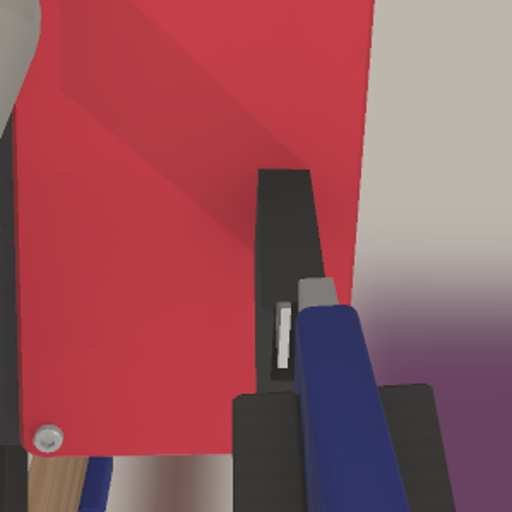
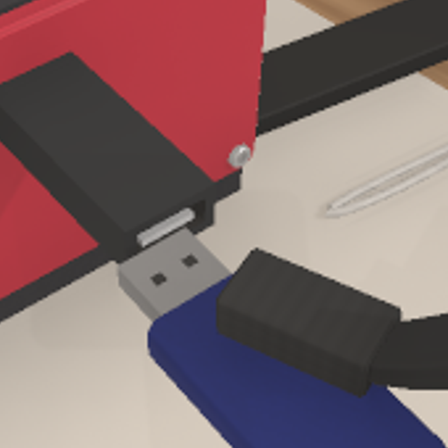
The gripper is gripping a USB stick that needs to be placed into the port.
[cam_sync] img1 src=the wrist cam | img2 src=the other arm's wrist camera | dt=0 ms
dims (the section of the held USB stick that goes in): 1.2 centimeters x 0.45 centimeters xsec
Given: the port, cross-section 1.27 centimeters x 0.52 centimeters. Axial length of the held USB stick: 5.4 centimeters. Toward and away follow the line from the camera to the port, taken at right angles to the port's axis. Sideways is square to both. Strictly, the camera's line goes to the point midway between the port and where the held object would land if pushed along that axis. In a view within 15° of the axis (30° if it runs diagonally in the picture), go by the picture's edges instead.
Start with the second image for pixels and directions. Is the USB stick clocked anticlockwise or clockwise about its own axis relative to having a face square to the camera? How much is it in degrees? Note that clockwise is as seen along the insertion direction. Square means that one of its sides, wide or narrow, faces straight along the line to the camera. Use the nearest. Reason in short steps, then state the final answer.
Across its tip, its midline runs from (117, 276) to (186, 236)
Square to the camera, that would run from (121, 285) to (182, 226)
So it's rolled about 24° clockwise
Final answer: Clockwise, 24°
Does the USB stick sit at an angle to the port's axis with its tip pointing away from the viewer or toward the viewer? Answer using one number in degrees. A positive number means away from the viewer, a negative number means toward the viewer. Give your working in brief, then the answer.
Tip at (151, 256)
30 mm back along its center line: (286, 395)
If it were straight, that would be at (290, 397)
The difference has a component of 3.7 px toward the viewer
At about 2.98 px/mm, that's 3.7 / 2.98 = 1.2 mm
Its rear end leans asin(1.2 / 30) = 2° that way, so its tip points away from the viewer
Final answer: 2
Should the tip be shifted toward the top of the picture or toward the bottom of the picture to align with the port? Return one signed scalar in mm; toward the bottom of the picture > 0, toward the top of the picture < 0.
-4.8
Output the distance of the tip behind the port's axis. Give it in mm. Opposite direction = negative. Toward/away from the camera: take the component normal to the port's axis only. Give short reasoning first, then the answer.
The second image: tip at (151, 256), port at (171, 228)
The first image: tip at (315, 317), port at (291, 341)
Let g be the gap along the axis, d the offset away from the second image's camera, and s the offset downward in the second image
s ≈ 4.8 mm
In the second image it looks 0.8 mm out along the axis: 0.84 g + 0.54 d - 0.01 s = 0.8
In the first image it looks 3.4 mm across the axis (right is positive): -0.93 d - 0.37 s = 3.4
Solving: g = 4.6 mm, d = -5.6 mm
Final answer: -5.6
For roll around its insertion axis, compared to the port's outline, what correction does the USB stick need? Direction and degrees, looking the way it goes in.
Clockwise 2°
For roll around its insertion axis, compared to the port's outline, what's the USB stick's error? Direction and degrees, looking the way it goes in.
Counterclockwise 2°
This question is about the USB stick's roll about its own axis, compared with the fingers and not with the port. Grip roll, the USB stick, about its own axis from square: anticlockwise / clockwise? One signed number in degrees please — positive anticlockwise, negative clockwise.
0
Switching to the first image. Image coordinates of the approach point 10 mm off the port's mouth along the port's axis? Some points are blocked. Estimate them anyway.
(294, 388)
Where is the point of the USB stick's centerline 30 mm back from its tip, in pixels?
(345, 479)
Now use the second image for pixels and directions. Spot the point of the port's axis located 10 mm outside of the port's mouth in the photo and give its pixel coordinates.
(213, 269)
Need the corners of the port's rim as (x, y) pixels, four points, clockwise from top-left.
(136, 236), (205, 198), (204, 221), (137, 259)
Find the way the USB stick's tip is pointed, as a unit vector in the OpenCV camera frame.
[-0.58, -0.61, 0.54]
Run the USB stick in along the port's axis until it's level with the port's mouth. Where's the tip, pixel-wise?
(133, 237)
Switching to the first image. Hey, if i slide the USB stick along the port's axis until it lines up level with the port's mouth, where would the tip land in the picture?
(313, 298)
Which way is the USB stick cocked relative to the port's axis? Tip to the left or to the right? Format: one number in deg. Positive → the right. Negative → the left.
-2
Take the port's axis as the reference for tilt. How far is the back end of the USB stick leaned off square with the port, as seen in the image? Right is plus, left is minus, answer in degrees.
2°
